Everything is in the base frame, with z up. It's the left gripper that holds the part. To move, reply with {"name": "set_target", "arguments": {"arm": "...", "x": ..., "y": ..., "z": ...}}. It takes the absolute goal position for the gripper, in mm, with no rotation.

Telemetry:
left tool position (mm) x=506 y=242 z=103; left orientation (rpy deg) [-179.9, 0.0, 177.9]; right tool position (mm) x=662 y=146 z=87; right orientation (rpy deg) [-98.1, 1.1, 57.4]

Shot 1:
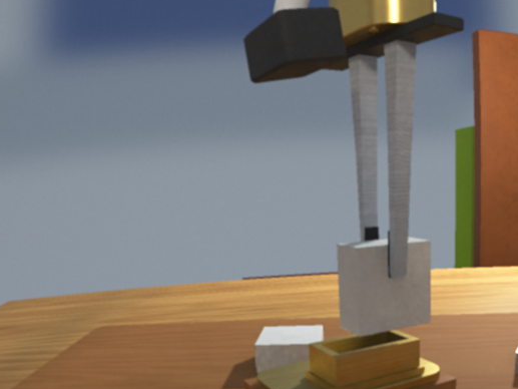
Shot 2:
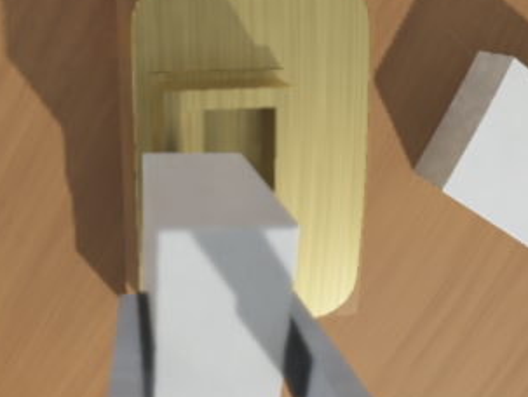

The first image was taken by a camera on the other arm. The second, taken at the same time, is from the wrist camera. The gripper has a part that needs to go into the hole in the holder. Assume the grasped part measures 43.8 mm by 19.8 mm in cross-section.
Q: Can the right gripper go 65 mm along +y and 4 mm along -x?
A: {"name": "set_target", "arguments": {"arm": "right", "x": 658, "y": 211, "z": 87}}
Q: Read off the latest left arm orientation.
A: [-179.9, 0.0, 177.9]
